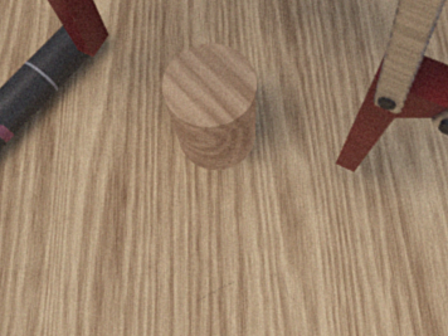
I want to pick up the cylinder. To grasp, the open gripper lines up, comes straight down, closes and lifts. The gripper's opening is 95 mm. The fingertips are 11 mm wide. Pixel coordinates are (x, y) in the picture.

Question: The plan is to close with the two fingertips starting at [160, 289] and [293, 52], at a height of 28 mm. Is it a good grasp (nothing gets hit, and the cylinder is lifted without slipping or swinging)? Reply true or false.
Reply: false
